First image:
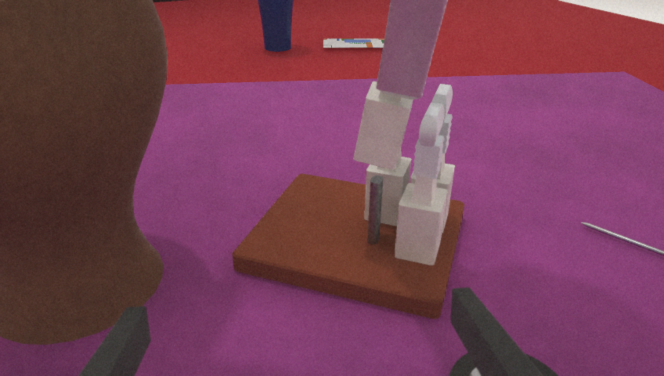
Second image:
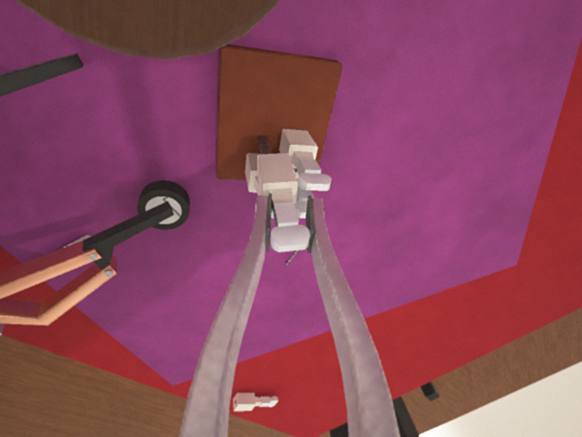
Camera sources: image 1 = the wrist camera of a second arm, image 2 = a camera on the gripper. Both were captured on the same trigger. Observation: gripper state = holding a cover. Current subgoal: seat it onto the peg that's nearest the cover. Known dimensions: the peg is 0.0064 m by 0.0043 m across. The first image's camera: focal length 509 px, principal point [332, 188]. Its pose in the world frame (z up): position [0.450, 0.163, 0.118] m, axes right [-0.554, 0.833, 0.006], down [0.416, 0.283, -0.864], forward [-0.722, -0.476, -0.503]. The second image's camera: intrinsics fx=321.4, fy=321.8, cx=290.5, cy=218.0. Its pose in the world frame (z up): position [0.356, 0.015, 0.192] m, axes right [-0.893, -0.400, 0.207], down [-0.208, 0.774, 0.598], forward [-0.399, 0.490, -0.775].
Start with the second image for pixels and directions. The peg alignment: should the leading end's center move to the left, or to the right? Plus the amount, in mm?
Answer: Left, 1.3 mm
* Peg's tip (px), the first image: [376, 179]
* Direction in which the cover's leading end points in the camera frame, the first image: [-0.16, 0.83, 0.54]
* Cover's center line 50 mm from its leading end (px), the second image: [288, 232]
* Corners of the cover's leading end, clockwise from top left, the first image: [360, 139], [399, 149], [394, 170], [352, 160]
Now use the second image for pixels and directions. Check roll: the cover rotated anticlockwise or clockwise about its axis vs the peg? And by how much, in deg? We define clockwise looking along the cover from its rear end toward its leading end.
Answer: Anticlockwise, 7.5°
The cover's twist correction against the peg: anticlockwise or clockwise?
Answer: The twist correction is clockwise.
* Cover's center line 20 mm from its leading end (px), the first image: [388, 105]
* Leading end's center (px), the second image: [273, 165]
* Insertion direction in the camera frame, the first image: [-0.01, 0.86, 0.50]
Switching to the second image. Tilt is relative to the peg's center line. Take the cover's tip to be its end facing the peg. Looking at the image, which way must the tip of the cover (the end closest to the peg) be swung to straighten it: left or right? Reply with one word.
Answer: left
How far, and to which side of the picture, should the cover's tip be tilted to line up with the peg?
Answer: 3.7° to the left
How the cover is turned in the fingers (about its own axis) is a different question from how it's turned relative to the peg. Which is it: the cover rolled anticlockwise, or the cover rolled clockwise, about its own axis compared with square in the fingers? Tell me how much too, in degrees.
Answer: Clockwise, 0.4°
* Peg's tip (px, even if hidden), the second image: [268, 158]
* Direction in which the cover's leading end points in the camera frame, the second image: [-0.18, -0.72, 0.67]
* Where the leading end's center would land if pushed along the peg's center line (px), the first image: [375, 177]
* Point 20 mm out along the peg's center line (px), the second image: [274, 175]
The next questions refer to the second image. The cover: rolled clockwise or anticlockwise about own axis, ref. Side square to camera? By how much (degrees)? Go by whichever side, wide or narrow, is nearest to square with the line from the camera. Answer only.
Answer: Clockwise, 12.2°
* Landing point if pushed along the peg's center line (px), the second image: [270, 157]
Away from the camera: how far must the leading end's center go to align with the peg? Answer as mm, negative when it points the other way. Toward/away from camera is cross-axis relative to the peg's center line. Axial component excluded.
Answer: 0.3
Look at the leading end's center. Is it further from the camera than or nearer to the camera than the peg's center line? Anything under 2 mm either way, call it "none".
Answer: none
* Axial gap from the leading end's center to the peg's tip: 9.8 mm
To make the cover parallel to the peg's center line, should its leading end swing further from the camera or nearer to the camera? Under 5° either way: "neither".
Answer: Further
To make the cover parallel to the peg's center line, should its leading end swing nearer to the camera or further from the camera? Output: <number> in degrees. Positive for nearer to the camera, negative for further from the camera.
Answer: -8.4
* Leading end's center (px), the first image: [376, 154]
